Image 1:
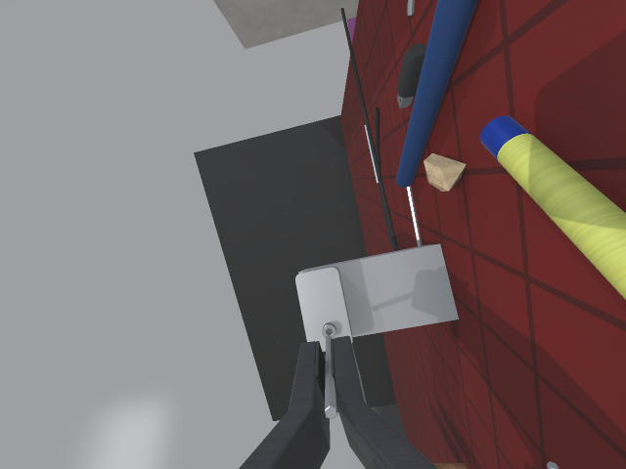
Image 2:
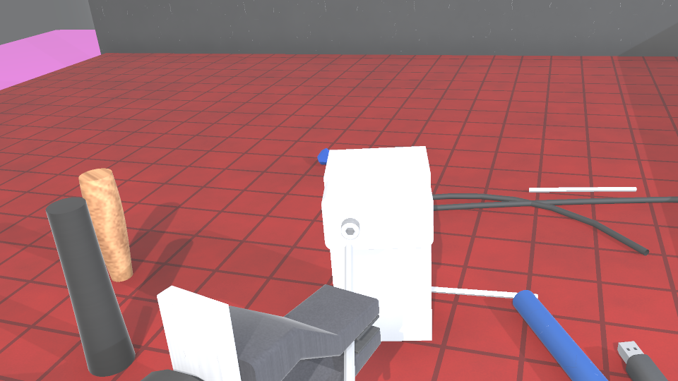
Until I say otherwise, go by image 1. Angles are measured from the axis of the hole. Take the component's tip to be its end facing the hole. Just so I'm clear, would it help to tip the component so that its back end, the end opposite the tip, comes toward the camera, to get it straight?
No
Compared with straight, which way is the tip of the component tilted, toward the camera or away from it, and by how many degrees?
Away from the camera, 4°
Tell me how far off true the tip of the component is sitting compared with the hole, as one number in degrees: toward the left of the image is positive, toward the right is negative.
3°
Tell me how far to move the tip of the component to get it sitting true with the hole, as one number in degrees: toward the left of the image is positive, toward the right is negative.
-3°
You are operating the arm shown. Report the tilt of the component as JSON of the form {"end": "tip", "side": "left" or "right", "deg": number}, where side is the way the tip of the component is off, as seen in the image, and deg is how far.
{"end": "tip", "side": "left", "deg": 3}
